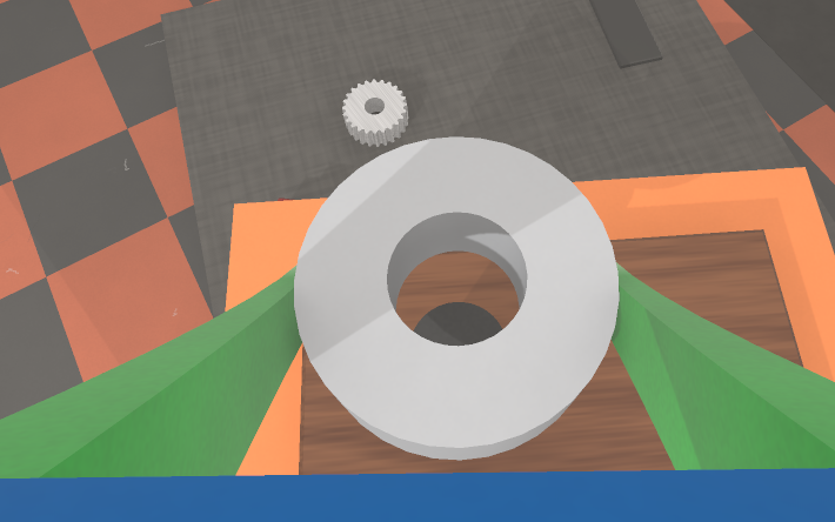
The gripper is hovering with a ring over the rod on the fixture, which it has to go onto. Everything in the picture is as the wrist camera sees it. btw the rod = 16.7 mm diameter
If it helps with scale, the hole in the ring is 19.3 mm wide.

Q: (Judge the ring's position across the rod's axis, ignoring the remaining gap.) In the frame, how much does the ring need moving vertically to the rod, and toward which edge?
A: 3.7 mm, toward the bottom edge
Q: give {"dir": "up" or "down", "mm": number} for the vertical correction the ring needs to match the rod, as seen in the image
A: {"dir": "down", "mm": 3.7}
